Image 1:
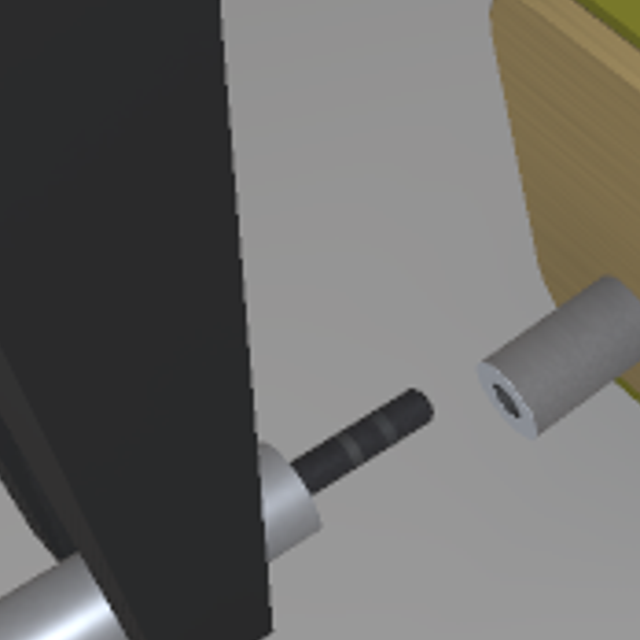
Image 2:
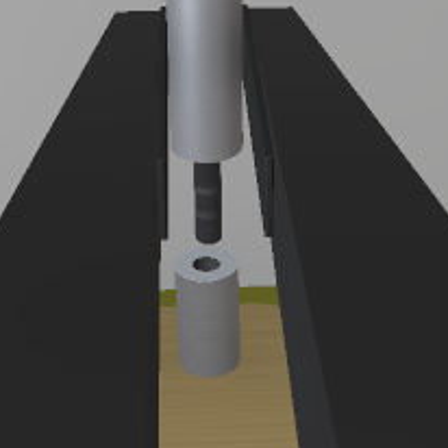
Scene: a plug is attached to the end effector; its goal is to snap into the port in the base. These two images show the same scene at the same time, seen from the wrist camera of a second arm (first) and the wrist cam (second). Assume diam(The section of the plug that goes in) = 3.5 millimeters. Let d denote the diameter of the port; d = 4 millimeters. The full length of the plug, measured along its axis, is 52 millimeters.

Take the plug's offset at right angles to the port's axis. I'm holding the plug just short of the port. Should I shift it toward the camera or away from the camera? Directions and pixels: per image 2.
I should shift it away from the camera.
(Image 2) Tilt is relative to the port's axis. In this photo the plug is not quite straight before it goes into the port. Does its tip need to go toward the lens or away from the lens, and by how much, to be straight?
Toward the lens, 4°
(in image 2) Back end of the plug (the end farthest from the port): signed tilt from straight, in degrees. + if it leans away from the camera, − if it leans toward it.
-4°
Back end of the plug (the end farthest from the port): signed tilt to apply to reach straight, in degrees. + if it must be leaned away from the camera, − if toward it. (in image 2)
4°
